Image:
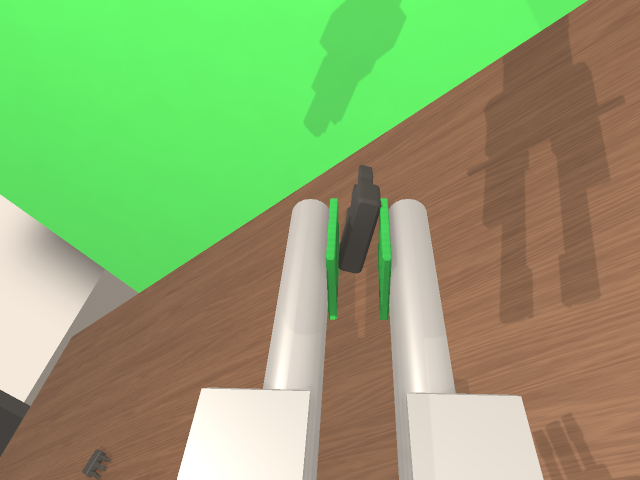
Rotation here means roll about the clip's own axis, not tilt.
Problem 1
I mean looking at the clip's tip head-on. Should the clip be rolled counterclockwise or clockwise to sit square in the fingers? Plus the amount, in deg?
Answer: Clockwise, 15°
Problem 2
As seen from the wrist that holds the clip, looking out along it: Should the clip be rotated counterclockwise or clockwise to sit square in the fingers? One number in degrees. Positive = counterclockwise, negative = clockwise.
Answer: 15
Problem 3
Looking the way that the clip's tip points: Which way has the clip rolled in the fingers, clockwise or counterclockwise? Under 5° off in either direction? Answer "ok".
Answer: Clockwise
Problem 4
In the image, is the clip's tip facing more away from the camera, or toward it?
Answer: Away
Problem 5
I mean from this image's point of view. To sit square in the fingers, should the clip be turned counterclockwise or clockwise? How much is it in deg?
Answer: Counterclockwise, 15°
